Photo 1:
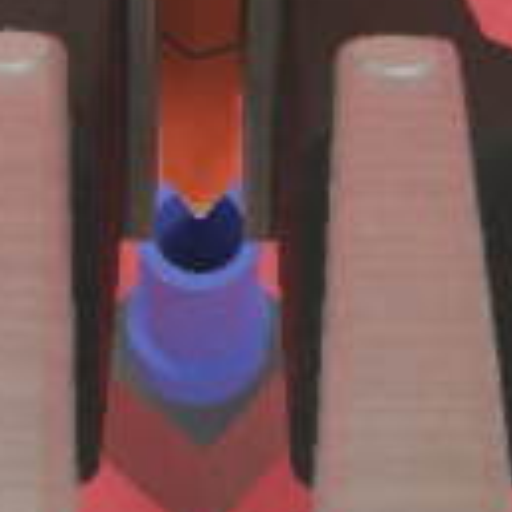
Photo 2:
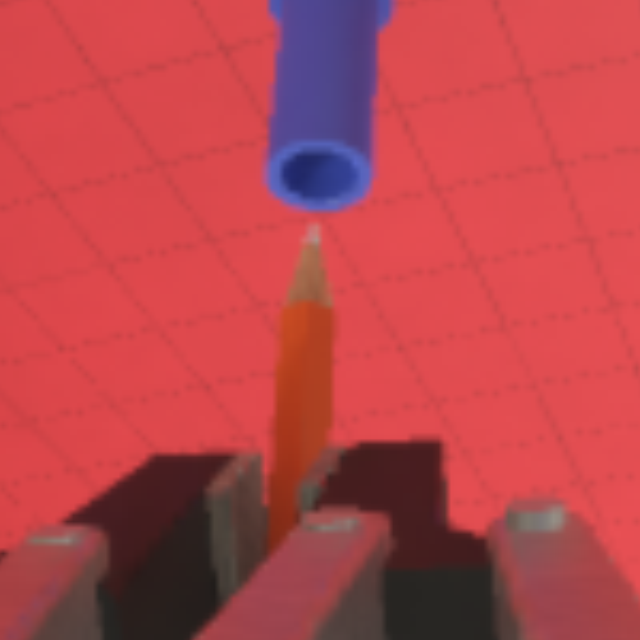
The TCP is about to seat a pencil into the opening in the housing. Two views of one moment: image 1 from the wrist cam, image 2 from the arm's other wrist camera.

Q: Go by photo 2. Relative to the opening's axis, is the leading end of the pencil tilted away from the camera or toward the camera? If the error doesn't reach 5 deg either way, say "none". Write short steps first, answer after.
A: Leading end at (313, 226)
30 mm back along its center line: (301, 445)
If it were straight, that would be at (301, 445)
The difference has a component of 0.0 px toward the camera
At about 4.88 px/mm, that's 0.0 / 4.88 = 0.0 mm
Its rear end leans asin(0.0 / 30) = 0° that way
=> none
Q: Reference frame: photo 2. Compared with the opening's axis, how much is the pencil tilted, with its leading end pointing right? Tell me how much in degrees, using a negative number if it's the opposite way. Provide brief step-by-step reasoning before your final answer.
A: Leading end at (313, 226)
30 mm back along its center line: (301, 445)
If it were straight, that would be at (301, 445)
The difference has a component of 0.0 px right
At about 9.37 px/mm, that's 0.0 / 9.37 = 0.0 mm
Its rear end leans asin(0.0 / 30) = 0° that way
=> 0
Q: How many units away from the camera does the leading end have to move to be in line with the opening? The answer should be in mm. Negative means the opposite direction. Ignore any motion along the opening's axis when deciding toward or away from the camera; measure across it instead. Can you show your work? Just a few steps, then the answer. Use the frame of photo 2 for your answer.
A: Photo 2: leading end at (313, 226), opening at (318, 176)
Photo 1: leading end at (199, 215), opening at (199, 229)
Let g be the gap along the axis, d the offset away from photo 2's camera, and s the offset to the right in photo 2
s ≈ -0.3 mm
In photo 2 it looks 5.8 mm out along the axis: 0.75 g + 0.66 d = 5.8
In photo 1 it looks 1.4 mm out along the axis: 0.32 g + 0.93 d + 0.19 s = 1.4
Solving: g = 9.1 mm, d = -1.6 mm
=> 1.6
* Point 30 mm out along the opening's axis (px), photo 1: (201, 123)
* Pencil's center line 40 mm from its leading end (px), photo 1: (202, 53)
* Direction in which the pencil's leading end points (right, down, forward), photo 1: [0.01, 0.50, 0.86]
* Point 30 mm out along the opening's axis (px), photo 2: (307, 382)
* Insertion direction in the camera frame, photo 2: [-0.05, -0.86, 0.51]
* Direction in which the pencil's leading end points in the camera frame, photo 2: [-0.05, -0.86, 0.51]
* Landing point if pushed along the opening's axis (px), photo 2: (316, 168)
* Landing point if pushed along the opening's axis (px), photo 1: (199, 244)
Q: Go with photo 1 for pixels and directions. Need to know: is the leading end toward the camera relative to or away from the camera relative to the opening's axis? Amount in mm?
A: Toward, 1.6 mm
